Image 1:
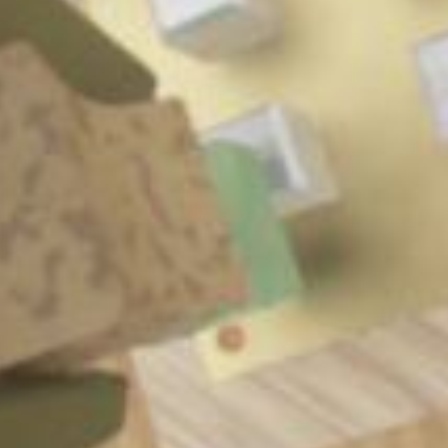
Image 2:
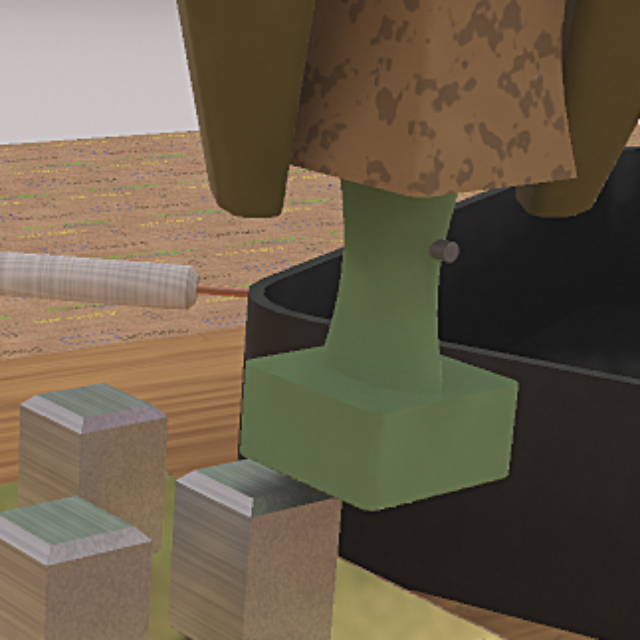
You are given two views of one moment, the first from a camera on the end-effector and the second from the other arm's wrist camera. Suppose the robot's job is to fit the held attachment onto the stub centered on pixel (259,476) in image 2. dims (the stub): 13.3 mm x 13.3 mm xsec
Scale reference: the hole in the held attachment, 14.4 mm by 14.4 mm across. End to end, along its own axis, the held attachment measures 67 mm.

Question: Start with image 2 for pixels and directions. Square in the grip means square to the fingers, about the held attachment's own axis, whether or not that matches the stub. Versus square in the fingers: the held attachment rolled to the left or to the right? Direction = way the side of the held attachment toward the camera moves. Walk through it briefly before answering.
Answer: Across its leading end, its midline runs from x=306, y=437 to x=443, y=495
Square in the fingers, that would run from x=343, y=433 to x=404, y=500
So it's rolled about 26° to the right
=> right
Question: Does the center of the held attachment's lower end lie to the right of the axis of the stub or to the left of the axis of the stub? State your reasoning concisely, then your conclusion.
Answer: Leading end at x=372, y=465, stub at x=259, y=476
Gap along the axis ≈ 2.3 mm
Pushed straight on, it lands at x=370, y=484
Its miss has a component of 111.8 px to the right
Scale that way ≈ 8.97 px/mm
Offset = 111.8 / 8.97 = 12.5 mm
=> right
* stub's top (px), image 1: x=245, y=161
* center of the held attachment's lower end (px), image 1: x=207, y=245
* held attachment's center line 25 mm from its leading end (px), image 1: x=132, y=244
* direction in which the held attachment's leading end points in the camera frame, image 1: [0.31, -0.03, 0.95]
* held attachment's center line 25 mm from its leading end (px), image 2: x=392, y=245
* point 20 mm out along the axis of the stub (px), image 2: x=271, y=304
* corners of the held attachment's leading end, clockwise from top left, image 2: x=233, y=453, x=375, y=422, x=514, y=477, x=369, y=514
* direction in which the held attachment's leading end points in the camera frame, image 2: [-0.03, 0.94, 0.34]
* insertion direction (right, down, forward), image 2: [-0.03, 0.94, 0.34]
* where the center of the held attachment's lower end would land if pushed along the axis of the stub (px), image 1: x=212, y=245
